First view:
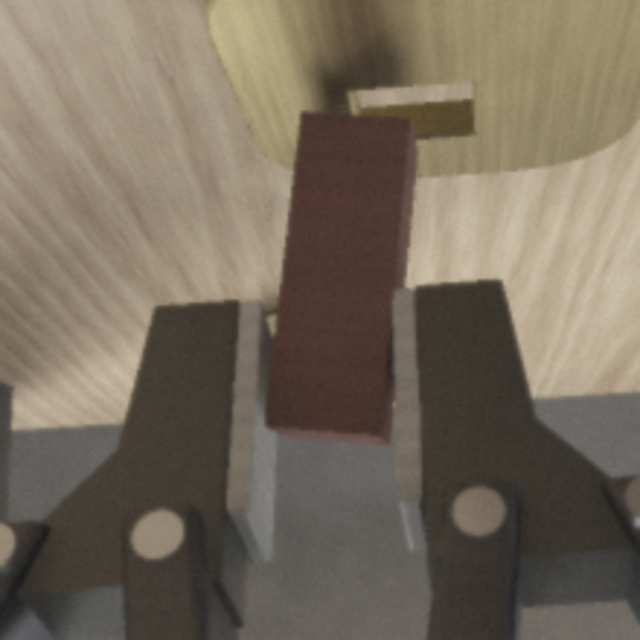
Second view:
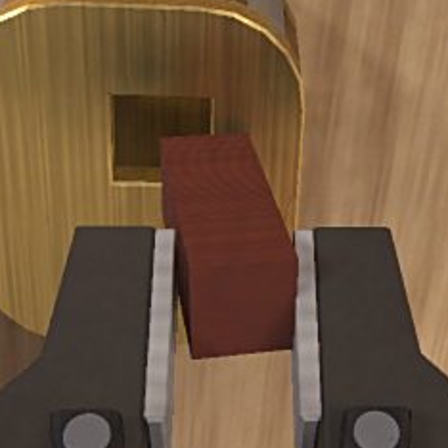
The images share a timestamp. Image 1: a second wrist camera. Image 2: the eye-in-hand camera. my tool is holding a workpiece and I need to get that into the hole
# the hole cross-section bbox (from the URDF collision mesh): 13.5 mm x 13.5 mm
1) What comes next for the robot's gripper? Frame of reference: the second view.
Tilt the workpiece's rear end 8.5° to the left and 5.9° away from the viewer, pivoting on its tip. Move the workpiece 6.3 mm to the left and 2.7 mm toward the viewer. Then push it straight in.
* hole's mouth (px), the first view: x=416, y=114
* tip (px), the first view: x=361, y=132
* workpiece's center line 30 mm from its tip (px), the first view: x=333, y=401
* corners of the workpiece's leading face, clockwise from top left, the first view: x=300, y=110, x=410, y=117, x=418, y=152, x=317, y=145
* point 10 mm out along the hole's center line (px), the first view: x=421, y=195
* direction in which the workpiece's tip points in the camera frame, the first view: [0.09, -0.97, 0.24]
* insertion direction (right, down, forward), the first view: [-0.07, -0.94, 0.34]
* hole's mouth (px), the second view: x=160, y=142
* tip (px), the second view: x=204, y=174
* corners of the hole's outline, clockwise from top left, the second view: x=109, y=96, x=211, y=99, x=209, y=185, x=112, y=183
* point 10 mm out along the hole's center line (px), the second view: x=156, y=180
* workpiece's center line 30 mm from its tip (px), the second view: x=239, y=292
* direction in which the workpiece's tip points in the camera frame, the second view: [-0.22, -0.44, 0.87]
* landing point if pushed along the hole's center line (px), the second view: x=205, y=162
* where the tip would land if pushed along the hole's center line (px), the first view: x=360, y=106
